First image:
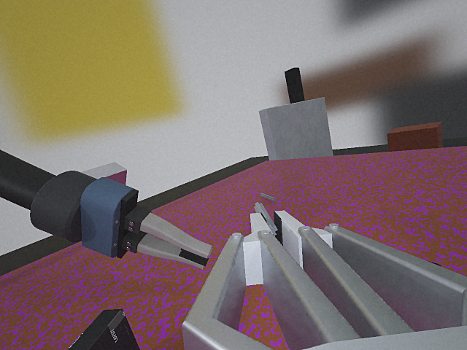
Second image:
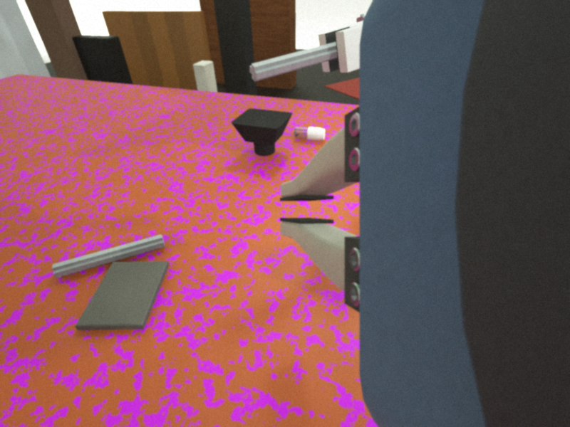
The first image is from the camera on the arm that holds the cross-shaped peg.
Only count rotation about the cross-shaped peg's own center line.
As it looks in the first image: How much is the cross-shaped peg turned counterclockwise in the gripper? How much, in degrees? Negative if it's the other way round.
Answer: 27

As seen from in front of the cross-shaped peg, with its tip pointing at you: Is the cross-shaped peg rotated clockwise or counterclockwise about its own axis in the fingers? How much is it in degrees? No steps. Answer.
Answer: clockwise, 27°

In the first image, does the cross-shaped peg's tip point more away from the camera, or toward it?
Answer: away

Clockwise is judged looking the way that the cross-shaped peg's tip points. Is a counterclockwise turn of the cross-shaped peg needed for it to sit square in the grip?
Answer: no

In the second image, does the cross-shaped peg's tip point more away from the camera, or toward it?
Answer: toward

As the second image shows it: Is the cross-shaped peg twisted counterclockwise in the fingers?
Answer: no
